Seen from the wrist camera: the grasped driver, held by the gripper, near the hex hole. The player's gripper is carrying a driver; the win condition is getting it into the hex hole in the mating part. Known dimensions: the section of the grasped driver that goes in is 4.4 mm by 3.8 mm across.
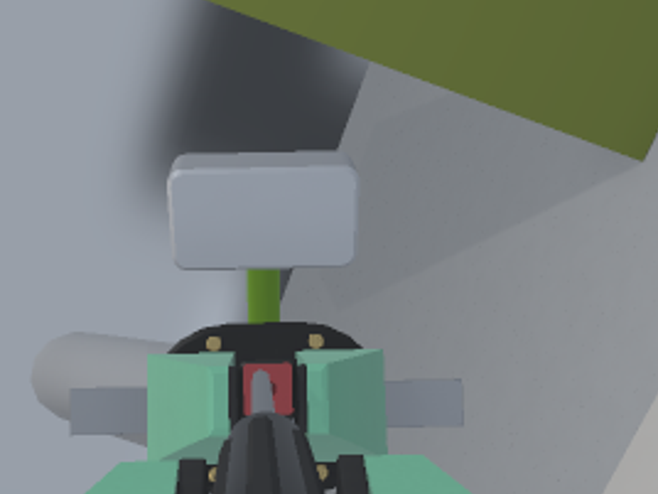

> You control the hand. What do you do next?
Tilt the driver's back end 11° up in the image, pivoting on its tip. Move the driver 1.8 mm right and 2.1 mm down in the image. Then guide it straight in.
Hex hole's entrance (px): [267, 389]
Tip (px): [260, 377]
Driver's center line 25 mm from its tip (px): [261, 393]
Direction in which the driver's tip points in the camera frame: [-0.02, -0.08, 1.00]
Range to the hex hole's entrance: 21.2 cm
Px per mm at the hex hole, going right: 4.0
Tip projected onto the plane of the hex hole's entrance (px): [260, 380]
